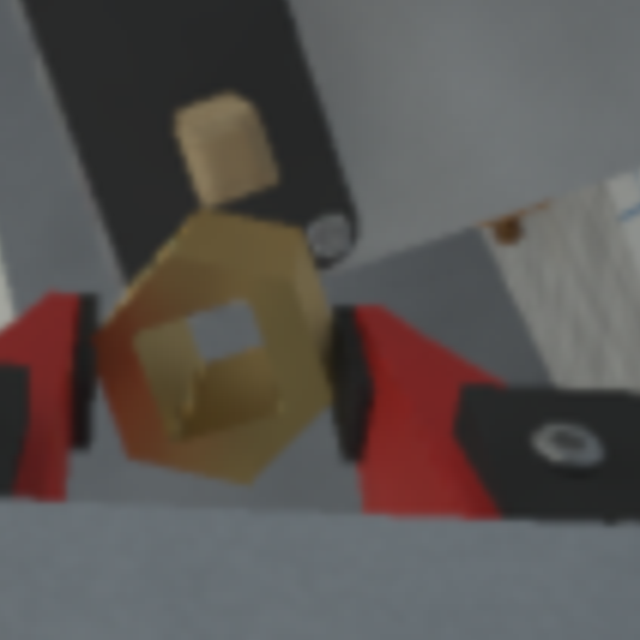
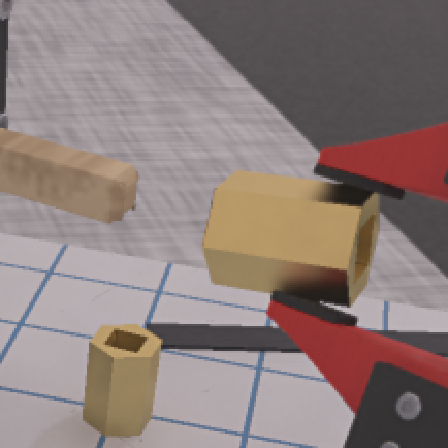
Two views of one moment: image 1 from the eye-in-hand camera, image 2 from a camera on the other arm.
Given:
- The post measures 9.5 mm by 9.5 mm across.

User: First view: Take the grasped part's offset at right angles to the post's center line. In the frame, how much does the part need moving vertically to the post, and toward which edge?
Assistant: 12.6 mm, toward the top edge

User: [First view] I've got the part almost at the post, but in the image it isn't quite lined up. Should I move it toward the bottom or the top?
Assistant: top

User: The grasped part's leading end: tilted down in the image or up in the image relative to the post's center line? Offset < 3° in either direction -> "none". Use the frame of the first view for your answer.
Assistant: none

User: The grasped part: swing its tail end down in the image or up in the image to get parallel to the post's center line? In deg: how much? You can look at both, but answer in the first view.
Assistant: up, 2°

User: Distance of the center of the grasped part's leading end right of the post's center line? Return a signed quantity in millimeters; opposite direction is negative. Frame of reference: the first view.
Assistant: -0.5

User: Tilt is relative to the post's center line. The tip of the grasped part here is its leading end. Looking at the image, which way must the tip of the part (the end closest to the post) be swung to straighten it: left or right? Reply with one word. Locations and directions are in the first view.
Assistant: left

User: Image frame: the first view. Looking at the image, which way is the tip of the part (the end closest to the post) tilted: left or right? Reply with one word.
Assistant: right
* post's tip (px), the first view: (229, 158)
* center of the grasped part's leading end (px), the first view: (233, 303)
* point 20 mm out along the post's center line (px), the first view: (238, 174)
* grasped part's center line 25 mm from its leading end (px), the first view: (209, 369)
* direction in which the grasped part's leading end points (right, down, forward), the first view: [0.15, -0.24, 0.96]
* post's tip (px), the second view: (130, 197)
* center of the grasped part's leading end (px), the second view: (222, 227)
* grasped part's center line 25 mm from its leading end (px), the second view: (359, 247)
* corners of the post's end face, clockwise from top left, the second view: (123, 184), (141, 172), (136, 209), (119, 222)
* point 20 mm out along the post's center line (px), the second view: (223, 224)
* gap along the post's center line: 24.0 mm
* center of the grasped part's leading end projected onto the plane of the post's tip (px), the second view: (105, 192)
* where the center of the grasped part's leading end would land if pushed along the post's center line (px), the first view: (223, 265)
